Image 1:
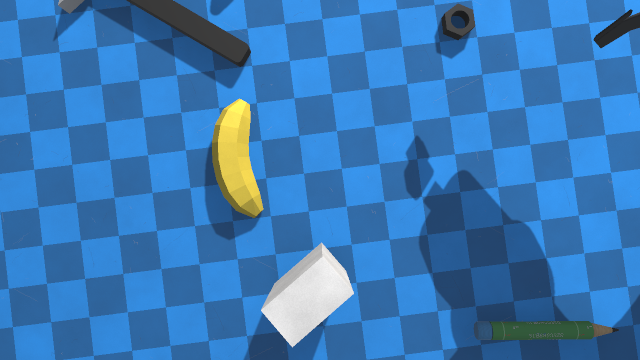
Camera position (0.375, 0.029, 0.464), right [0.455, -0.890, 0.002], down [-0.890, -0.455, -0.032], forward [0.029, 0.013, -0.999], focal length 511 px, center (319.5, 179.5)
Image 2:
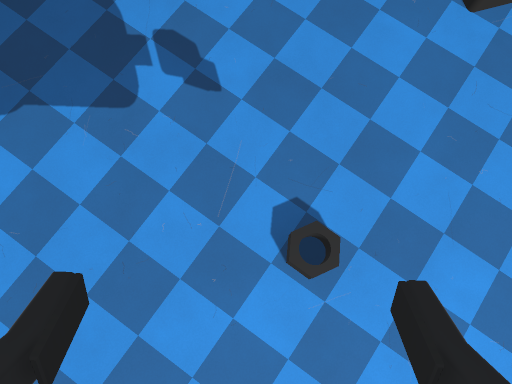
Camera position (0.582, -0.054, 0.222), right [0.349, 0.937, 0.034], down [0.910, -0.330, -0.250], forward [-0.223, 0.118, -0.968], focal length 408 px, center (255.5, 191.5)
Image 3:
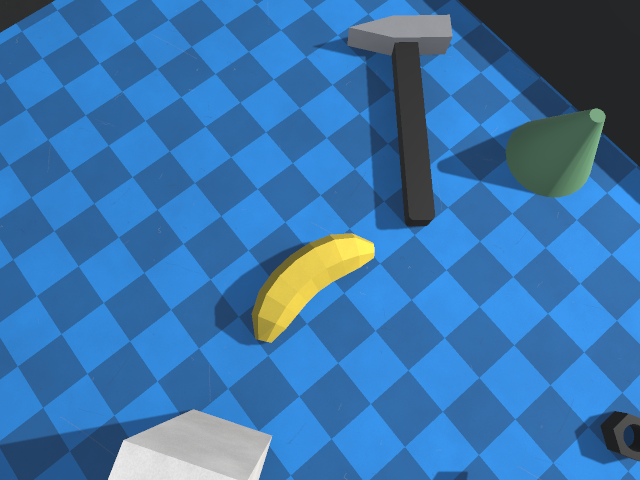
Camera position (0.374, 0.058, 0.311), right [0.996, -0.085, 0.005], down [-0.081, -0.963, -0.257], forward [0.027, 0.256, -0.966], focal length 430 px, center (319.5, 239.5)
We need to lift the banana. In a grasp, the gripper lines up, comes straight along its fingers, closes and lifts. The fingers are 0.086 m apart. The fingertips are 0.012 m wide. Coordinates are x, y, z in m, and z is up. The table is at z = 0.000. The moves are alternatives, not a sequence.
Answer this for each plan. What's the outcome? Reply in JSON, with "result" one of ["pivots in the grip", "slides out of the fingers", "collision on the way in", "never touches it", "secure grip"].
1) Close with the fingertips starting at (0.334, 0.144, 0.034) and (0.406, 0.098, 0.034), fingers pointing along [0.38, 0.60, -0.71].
{"result": "never touches it"}
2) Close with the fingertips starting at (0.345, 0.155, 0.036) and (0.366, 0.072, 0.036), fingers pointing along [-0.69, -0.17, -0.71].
{"result": "never touches it"}
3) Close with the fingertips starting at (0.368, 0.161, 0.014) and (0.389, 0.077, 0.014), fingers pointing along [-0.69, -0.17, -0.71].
{"result": "secure grip"}
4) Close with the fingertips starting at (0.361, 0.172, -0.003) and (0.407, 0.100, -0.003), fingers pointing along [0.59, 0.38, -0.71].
{"result": "collision on the way in"}
